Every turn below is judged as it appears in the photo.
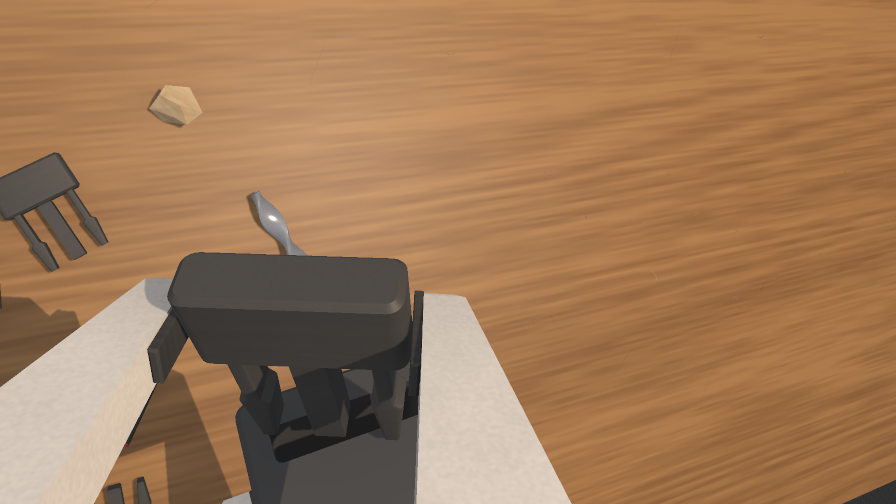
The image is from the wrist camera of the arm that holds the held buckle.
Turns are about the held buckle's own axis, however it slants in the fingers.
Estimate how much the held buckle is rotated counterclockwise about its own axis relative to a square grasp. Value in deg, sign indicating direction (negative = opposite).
-1.8
